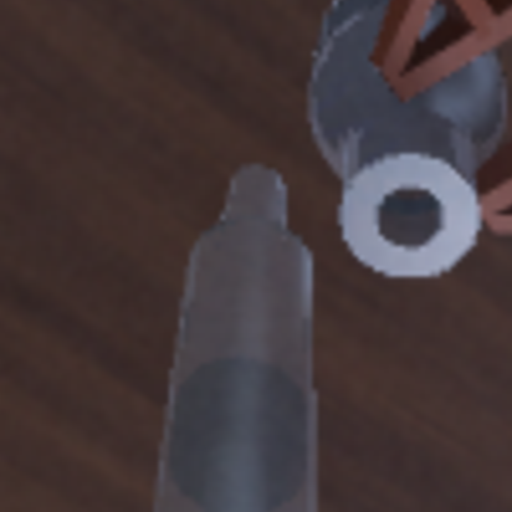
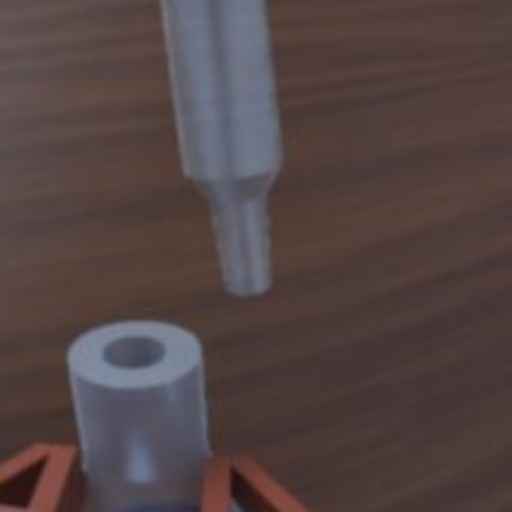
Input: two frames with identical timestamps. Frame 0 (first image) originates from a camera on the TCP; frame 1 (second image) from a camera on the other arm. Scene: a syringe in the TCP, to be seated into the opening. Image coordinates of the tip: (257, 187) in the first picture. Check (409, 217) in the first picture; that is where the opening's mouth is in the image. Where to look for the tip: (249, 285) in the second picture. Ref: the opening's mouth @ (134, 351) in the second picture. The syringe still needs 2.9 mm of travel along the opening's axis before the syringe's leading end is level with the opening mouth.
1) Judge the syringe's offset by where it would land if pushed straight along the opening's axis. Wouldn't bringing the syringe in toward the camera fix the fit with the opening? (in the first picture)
No
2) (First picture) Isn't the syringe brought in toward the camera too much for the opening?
Yes
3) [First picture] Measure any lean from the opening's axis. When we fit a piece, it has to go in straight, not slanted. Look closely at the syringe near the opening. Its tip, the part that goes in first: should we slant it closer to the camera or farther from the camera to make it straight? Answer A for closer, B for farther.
B
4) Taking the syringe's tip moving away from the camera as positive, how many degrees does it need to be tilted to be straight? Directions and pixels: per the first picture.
4°
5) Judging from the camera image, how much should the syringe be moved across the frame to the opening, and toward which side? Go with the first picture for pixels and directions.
13.9 mm toward the right
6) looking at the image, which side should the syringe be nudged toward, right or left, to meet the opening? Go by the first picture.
right
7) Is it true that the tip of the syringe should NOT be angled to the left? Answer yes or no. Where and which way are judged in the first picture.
yes
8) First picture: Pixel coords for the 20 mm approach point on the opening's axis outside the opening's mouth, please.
(411, 332)
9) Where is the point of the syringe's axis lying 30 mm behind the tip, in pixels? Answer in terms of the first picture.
(241, 403)
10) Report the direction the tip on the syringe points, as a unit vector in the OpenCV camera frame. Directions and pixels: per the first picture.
[-0.07, -0.37, 0.93]
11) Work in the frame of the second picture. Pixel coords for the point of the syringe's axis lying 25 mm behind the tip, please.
(218, 48)
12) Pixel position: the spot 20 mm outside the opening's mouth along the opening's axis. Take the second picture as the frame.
(117, 147)
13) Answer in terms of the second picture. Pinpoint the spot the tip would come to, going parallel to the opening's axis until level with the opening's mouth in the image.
(249, 309)
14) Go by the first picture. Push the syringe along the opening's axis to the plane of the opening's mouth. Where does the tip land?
(260, 174)
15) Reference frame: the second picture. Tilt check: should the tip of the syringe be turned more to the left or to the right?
left
